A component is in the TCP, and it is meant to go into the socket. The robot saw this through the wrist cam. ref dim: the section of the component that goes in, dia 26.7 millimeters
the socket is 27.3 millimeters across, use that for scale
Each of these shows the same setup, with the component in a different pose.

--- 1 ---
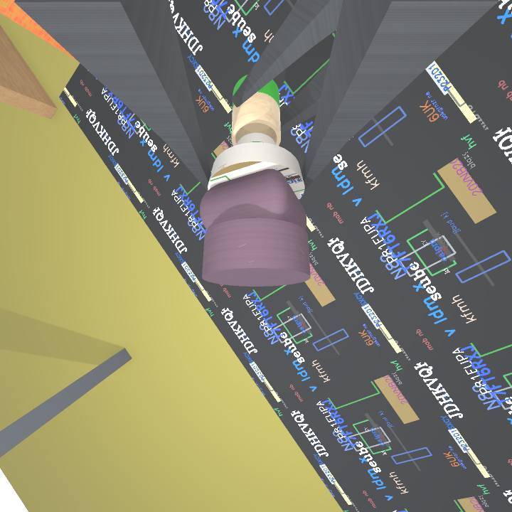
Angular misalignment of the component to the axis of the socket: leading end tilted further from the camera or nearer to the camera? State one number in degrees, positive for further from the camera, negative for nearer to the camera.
0
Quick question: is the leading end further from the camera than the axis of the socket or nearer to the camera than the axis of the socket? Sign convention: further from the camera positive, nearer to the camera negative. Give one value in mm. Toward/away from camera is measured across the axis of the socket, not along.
0.0
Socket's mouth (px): (256, 140)

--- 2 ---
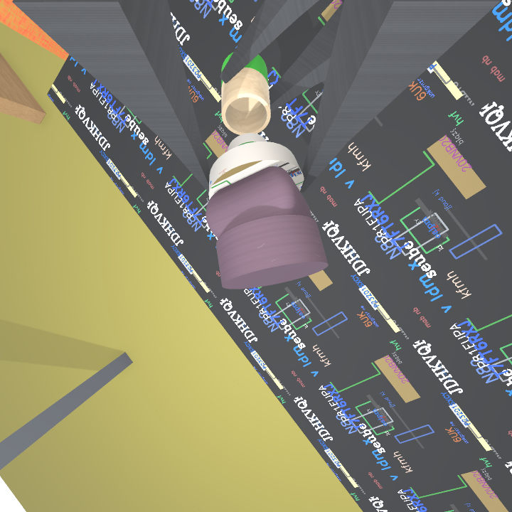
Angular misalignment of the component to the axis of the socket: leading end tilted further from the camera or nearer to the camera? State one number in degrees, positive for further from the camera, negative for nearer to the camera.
0
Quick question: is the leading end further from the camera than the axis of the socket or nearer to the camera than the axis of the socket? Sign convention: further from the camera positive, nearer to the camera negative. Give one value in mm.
3.2
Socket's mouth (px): (246, 116)

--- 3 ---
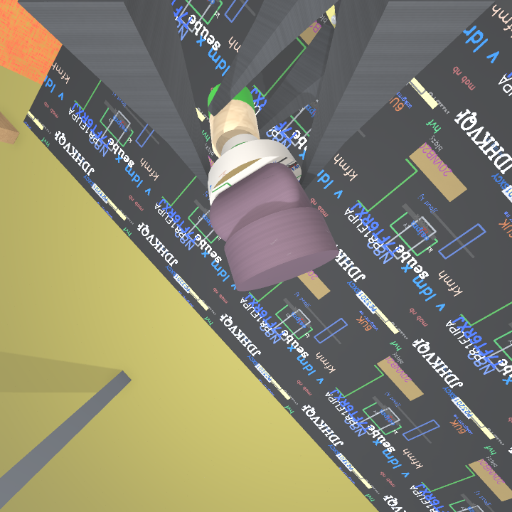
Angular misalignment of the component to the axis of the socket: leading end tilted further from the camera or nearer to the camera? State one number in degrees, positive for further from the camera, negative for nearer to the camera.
0
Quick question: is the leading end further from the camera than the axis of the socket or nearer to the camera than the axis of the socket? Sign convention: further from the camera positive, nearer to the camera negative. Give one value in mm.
-2.8
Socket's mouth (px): (236, 146)

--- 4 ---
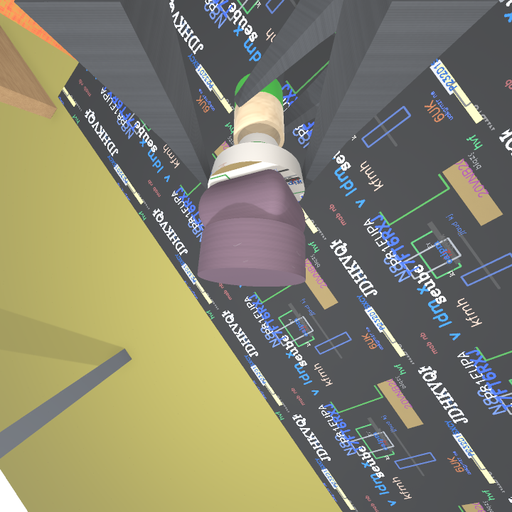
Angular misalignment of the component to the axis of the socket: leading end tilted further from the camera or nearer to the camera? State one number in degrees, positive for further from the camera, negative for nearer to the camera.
0
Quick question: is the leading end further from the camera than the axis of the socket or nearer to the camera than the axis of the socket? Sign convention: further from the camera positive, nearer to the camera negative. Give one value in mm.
3.3
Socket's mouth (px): (258, 140)

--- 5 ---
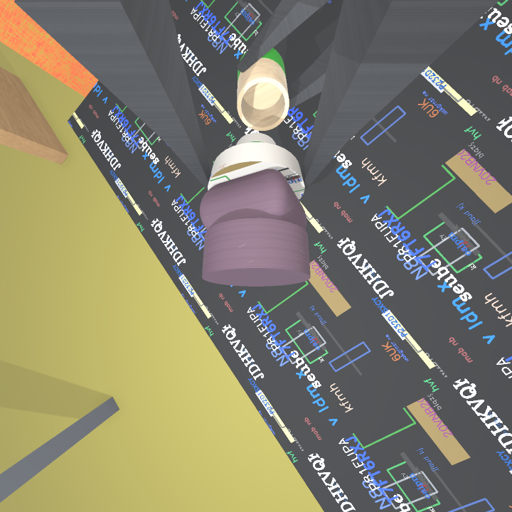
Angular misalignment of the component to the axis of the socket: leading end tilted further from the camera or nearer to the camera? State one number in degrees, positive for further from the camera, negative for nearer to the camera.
-10
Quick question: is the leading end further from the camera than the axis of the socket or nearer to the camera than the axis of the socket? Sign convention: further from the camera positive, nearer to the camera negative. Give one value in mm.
14.8
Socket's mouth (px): (263, 106)
